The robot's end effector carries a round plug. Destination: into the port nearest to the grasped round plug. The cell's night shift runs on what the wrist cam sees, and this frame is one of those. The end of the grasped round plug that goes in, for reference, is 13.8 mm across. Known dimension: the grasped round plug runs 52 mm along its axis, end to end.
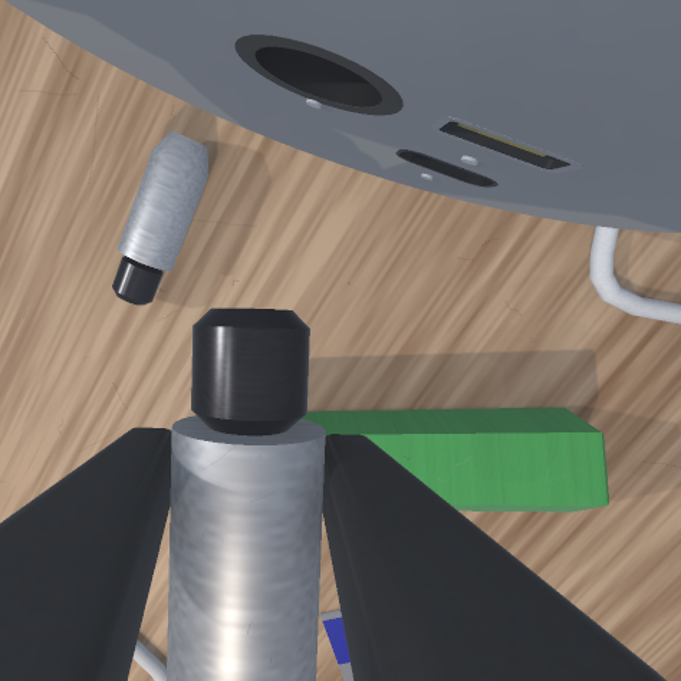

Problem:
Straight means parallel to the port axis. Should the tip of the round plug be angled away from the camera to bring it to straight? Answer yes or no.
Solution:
no

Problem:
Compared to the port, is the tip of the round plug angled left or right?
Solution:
Left.

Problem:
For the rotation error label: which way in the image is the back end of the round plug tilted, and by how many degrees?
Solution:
Right, 19°

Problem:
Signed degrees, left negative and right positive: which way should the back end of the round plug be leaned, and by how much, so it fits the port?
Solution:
-19°

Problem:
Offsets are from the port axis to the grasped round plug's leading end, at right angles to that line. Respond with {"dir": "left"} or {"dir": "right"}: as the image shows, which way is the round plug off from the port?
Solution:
{"dir": "right"}

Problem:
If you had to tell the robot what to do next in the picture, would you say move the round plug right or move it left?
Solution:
I'd say move it left.

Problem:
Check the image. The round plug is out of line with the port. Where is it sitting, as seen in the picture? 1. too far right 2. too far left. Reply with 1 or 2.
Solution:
1
